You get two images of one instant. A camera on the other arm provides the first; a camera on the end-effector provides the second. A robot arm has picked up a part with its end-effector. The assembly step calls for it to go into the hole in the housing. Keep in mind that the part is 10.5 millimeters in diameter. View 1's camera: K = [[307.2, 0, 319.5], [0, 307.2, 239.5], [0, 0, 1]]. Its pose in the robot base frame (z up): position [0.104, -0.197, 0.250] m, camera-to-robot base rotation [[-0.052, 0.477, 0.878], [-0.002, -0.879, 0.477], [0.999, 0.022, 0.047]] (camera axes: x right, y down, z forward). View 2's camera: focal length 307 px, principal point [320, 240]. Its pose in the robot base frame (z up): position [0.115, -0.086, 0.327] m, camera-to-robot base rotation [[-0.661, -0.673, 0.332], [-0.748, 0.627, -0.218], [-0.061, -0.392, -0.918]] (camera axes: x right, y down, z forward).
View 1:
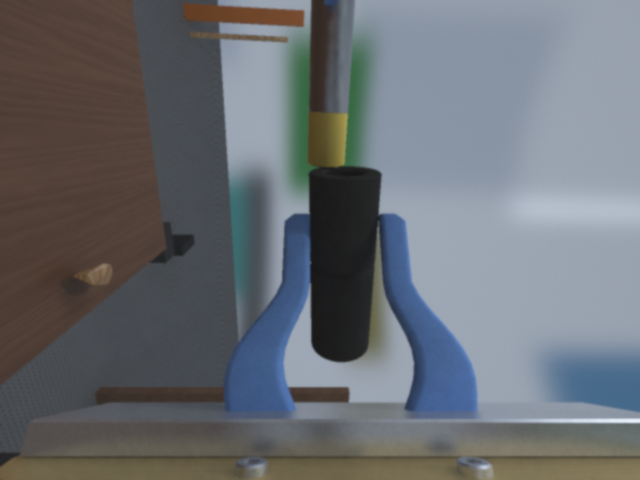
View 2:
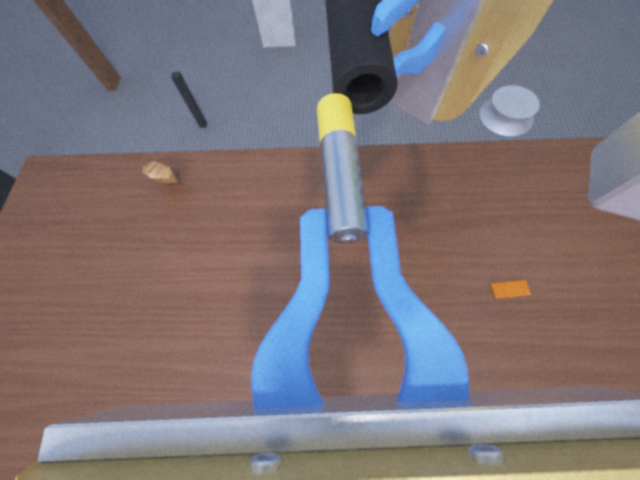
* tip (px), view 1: [325, 164]
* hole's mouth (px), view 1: [345, 171]
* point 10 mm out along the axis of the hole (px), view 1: [346, 130]
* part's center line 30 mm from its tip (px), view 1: [331, 41]
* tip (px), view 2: [334, 106]
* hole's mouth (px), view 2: [365, 91]
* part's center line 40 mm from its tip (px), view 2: [347, 222]
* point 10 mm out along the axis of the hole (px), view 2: [368, 118]
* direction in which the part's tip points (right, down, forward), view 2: [-0.07, -0.92, 0.39]
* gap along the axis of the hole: 0.3 mm
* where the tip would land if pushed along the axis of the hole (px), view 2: [333, 106]
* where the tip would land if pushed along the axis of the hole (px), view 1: [325, 165]
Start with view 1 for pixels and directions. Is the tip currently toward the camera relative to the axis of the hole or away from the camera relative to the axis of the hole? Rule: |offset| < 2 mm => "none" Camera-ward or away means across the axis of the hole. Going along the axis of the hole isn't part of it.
away
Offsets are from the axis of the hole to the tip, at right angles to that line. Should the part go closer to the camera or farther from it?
Closer
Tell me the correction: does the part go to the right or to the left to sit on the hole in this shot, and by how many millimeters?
To the right, 5.3 millimeters
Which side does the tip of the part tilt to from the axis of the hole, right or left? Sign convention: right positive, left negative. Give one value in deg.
-2
